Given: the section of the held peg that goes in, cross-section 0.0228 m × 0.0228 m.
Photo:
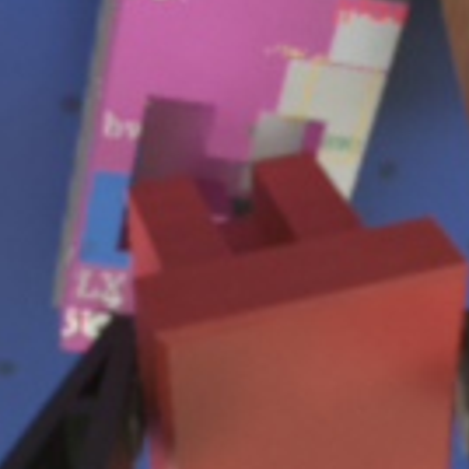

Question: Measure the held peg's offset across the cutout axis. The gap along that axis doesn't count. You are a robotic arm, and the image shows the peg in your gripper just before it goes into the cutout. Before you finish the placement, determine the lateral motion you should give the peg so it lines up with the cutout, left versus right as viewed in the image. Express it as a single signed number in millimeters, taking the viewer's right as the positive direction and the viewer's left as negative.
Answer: +1.0 mm

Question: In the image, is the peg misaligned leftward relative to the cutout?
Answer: Yes

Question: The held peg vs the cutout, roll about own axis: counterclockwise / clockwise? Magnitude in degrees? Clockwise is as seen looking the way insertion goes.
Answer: 15 degrees counterclockwise

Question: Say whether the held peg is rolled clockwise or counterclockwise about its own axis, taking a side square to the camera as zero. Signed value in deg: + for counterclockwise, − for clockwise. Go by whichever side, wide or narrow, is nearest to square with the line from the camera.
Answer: -20

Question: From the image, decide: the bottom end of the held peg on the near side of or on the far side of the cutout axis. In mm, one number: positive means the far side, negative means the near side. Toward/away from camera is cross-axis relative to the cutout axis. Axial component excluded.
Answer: -2.6

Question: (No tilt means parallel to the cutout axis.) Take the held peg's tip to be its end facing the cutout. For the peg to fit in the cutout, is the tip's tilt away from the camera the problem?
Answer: No

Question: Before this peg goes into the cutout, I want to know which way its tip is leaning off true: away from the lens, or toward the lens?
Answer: Toward the lens
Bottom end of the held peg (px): [221, 242]
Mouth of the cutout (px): [219, 187]
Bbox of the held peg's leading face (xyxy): [130, 151, 304, 329]
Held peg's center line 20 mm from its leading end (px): [274, 342]
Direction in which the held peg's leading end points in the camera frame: [-0.33, -0.53, 0.78]
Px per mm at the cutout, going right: 7.4
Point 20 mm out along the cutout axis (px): [235, 270]
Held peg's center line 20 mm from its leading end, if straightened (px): [239, 342]
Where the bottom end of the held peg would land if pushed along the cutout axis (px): [209, 172]
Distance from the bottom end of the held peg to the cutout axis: 2.8 mm
